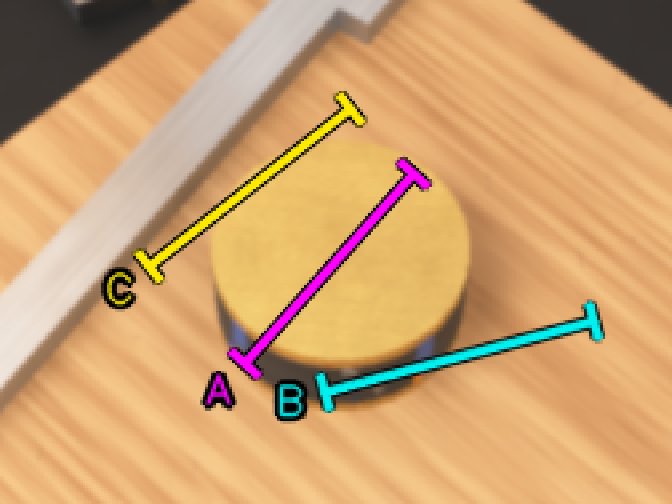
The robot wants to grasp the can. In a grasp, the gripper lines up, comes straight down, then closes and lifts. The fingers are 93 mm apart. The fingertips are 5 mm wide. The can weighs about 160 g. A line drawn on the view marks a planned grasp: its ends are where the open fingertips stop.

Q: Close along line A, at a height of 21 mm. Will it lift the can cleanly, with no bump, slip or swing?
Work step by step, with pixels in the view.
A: Open fingertips: (244, 363) and (413, 173)
Way in: clear.
The fingers overlap it by 14 mm from their tips.
Width at the pads: 84 mm
Once gripped, the pads press on it head-on.
Weight: about 160 g
Center of mass: (340, 273), 3 mm horizontally from the middle of where it's gripped
The pads can hold that.
Answer: Yes
